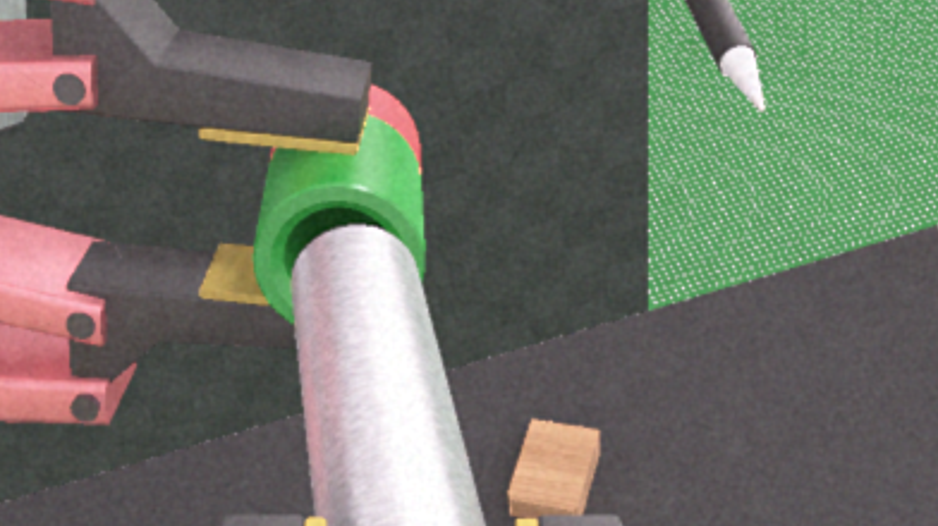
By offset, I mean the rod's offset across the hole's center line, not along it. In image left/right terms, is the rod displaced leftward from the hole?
No

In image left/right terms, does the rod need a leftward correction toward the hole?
Yes

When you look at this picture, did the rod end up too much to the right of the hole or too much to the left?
right

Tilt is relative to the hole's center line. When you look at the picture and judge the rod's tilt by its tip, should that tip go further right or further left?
The tip should go further right.

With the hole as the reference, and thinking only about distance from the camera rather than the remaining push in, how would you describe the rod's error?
Closer to the camera than the target
